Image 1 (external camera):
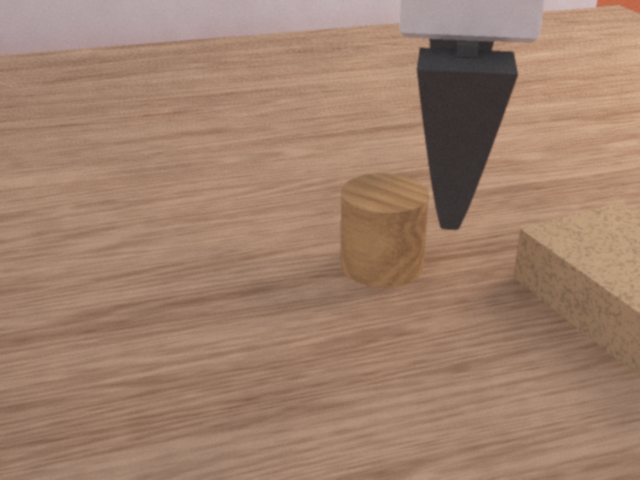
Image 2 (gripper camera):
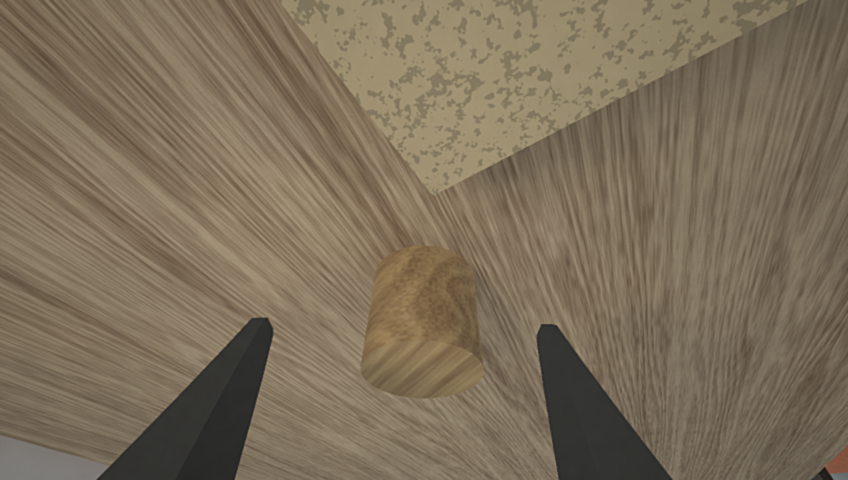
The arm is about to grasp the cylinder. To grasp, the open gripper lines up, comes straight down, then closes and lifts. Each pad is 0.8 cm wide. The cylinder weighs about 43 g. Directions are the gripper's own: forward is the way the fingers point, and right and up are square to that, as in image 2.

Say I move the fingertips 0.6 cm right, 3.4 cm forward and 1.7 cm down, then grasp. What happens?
It's held firmly, and lifts cleanly.

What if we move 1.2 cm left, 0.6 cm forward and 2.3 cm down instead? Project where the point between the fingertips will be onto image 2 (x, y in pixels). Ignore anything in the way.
[373, 347]

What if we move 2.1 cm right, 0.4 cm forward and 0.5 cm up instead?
[474, 308]

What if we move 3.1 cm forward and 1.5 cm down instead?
[410, 280]
